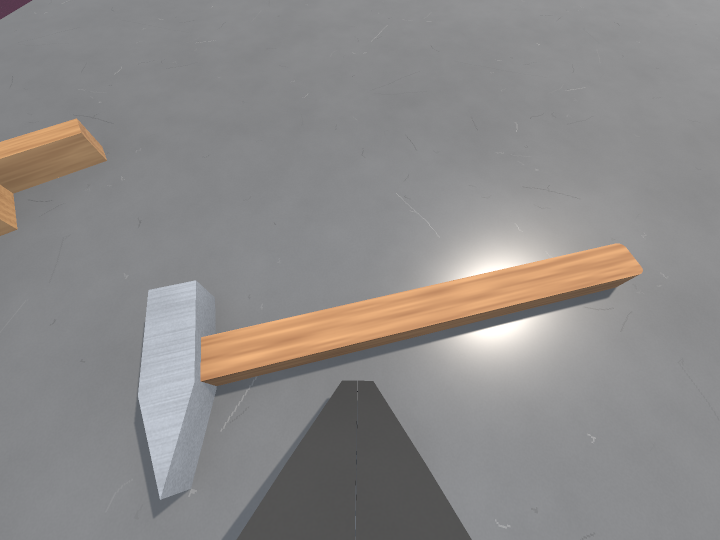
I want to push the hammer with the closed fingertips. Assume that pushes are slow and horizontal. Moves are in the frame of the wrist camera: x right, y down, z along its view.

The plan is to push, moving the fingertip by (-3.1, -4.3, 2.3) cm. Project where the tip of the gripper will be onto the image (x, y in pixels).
(295, 287)

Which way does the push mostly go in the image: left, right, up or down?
up

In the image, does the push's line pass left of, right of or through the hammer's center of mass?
Right of it

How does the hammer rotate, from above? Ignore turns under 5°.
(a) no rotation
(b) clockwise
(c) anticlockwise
c
